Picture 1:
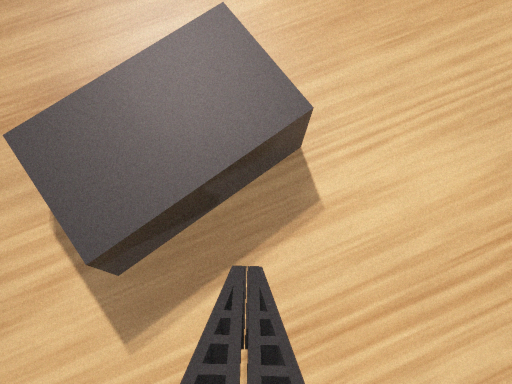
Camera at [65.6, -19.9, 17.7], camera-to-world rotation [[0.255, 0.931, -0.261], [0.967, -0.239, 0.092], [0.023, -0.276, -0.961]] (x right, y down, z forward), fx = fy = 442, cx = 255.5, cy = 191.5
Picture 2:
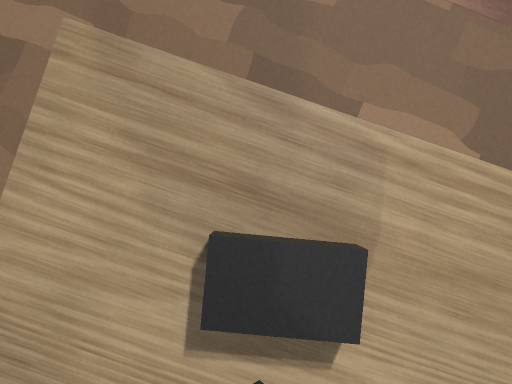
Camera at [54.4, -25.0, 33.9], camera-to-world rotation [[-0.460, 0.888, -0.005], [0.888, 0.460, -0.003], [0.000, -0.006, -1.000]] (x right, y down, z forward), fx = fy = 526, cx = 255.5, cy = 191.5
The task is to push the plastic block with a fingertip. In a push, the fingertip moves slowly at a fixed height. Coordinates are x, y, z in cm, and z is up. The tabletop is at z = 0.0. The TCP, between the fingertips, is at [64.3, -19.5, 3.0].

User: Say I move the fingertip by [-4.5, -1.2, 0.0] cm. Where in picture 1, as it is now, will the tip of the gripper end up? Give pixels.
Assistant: [181, 159]

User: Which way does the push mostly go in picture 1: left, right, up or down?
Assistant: up

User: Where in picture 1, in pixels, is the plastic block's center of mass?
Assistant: [169, 141]

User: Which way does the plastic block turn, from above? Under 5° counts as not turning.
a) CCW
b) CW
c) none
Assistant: c
